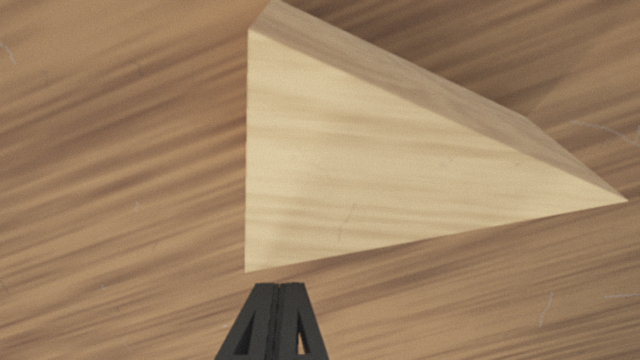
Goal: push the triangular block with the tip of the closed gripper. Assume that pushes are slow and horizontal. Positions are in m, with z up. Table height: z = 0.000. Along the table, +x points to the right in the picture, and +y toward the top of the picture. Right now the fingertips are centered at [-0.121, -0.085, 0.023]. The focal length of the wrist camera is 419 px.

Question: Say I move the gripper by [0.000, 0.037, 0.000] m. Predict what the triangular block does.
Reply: It slides, and turns clockwise by about 25° (seen from above).
